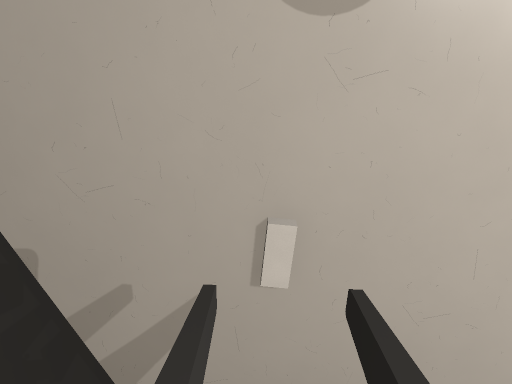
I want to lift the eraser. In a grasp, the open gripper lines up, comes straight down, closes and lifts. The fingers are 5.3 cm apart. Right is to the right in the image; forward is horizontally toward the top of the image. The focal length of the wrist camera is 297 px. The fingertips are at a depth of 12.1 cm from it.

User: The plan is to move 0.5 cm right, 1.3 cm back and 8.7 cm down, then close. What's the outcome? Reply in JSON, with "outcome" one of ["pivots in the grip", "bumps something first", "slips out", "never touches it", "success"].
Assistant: {"outcome": "success"}

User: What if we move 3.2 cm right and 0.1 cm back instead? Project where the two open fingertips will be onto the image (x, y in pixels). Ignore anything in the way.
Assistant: [294, 300] and [425, 304]

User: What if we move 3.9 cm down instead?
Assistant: [227, 248] and [326, 251]

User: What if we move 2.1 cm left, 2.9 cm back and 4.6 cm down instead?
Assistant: [194, 286] and [285, 288]

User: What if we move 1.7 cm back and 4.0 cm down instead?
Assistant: [228, 274] and [324, 277]

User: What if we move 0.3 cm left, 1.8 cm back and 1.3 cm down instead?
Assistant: [215, 311] and [329, 315]

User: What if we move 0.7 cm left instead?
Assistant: [199, 296] and [329, 300]

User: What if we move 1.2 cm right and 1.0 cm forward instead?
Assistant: [246, 276] and [380, 280]

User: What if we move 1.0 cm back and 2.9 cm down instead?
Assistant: [225, 276] and [329, 279]
